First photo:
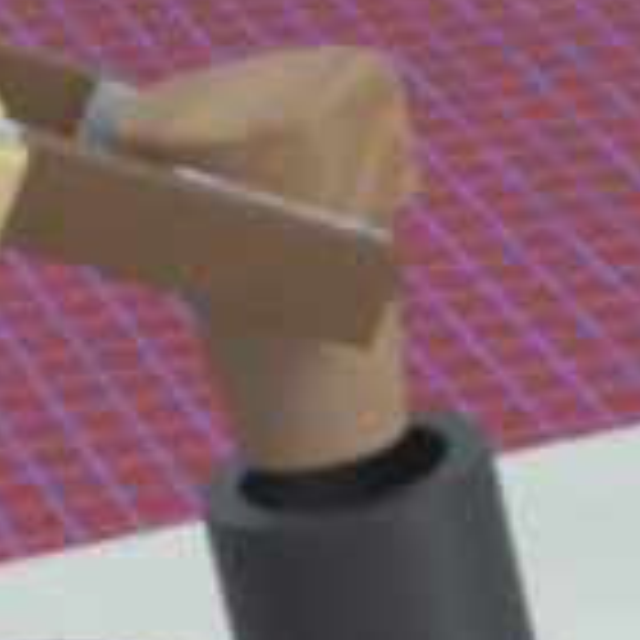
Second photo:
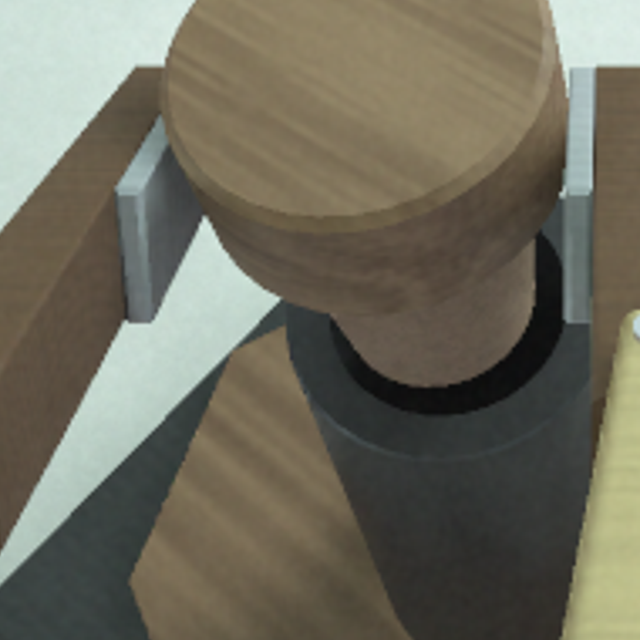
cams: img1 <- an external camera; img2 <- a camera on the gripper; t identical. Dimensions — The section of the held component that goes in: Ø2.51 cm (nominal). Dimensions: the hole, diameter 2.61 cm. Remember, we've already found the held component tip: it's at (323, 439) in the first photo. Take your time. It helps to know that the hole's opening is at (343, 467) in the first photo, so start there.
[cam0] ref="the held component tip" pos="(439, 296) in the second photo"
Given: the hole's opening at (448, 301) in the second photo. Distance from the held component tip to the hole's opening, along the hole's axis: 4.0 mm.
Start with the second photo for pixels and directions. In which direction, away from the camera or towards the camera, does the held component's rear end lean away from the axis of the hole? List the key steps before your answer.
Tip at (439, 296)
30 mm back along its center line: (386, 142)
If it were straight, that would be at (403, 149)
The difference has a component of 11.6 px away from the camera
At about 9.03 px/mm, that's 11.6 / 9.03 = 1.3 mm
Its rear end leans asin(1.3 / 30) = 2° that way, so its tip points towards the camera
So: Away
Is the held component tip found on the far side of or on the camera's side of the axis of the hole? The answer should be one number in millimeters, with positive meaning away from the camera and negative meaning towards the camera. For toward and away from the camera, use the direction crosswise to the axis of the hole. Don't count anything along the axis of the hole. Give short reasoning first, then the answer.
The second photo: tip at (439, 296), hole at (448, 301)
The first photo: tip at (323, 439), hole at (343, 467)
Let g be the gap along the axis, d the offset away from the second photo's camera, and s the offset to the right in the second photo
s ≈ -0.8 mm
In the second photo it looks 0.7 mm out along the axis: 0.46 g + 0.89 d = 0.7
In the first photo it looks 3.8 mm out along the axis: 0.93 g + 0.16 d - 0.33 s = 3.8
Solving: g = 4.0 mm, d = -1.3 mm
So: -1.3
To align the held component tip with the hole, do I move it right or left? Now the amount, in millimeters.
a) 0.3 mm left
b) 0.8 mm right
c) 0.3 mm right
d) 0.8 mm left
b
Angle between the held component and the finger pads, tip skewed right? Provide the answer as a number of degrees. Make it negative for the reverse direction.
5
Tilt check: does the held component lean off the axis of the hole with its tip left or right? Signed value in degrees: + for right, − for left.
3
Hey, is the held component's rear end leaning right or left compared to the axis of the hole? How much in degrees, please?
Left, 3°
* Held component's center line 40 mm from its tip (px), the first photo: (255, 125)
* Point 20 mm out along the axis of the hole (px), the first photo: (307, 315)
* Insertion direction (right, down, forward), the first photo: [0.26, 0.91, 0.32]
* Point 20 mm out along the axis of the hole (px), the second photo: (427, 210)
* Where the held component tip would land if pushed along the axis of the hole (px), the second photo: (443, 313)
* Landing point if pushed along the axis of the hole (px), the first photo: (330, 469)
